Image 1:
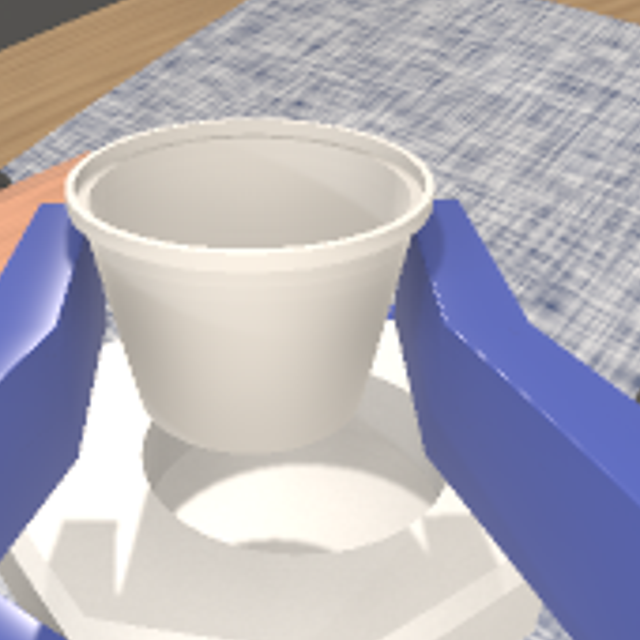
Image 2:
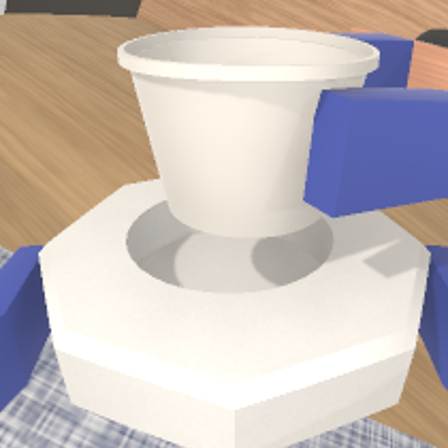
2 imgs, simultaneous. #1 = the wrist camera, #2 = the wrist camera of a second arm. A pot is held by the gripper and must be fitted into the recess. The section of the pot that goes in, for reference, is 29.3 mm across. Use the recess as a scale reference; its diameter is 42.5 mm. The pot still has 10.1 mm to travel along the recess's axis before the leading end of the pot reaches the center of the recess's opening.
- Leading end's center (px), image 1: x=251, y=384
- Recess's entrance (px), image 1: x=297, y=445
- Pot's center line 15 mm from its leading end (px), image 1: x=250, y=282
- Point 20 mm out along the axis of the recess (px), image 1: x=300, y=318
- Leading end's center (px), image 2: x=247, y=198
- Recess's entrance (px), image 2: x=229, y=231
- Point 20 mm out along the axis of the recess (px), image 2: x=229, y=139
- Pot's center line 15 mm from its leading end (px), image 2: x=247, y=121
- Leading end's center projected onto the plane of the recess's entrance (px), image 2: x=246, y=244
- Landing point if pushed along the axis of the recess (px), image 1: x=252, y=445
